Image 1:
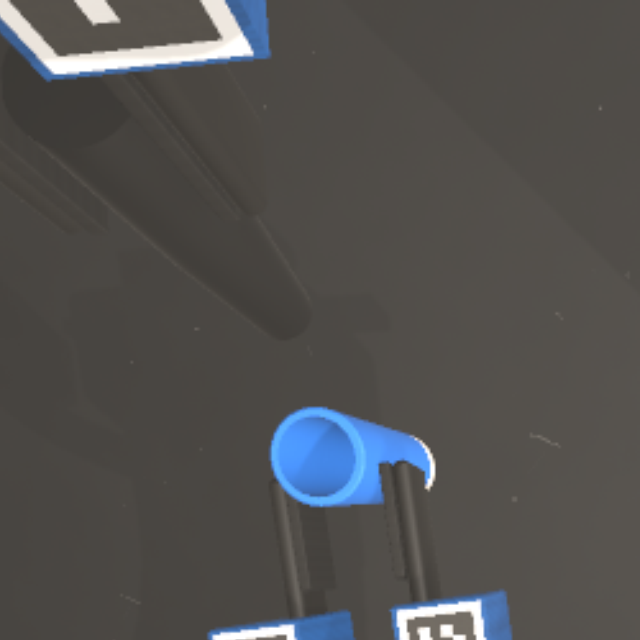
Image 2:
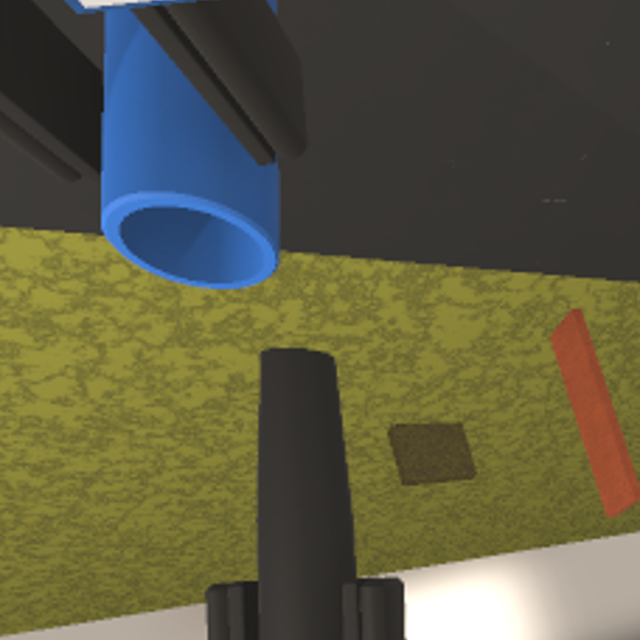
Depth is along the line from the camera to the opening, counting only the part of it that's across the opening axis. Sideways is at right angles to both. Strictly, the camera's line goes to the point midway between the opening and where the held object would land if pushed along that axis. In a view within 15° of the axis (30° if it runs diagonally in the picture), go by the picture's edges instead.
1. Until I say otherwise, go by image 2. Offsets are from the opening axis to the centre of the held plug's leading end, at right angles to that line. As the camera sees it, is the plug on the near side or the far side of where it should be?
the far side
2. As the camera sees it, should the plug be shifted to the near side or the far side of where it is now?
the near side
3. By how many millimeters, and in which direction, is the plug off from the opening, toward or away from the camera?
21 mm away from the camera
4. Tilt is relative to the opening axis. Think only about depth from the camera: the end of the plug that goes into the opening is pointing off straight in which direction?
Toward the camera
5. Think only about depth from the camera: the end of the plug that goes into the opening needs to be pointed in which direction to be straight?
Away from the camera
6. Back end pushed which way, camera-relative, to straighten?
Toward the camera.
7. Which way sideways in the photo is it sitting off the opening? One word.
right
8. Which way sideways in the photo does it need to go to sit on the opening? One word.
left
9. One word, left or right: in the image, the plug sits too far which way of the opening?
right
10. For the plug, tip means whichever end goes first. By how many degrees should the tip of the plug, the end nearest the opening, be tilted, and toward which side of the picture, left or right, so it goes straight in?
2° to the right
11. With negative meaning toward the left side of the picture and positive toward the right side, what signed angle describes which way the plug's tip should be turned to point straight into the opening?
+2°
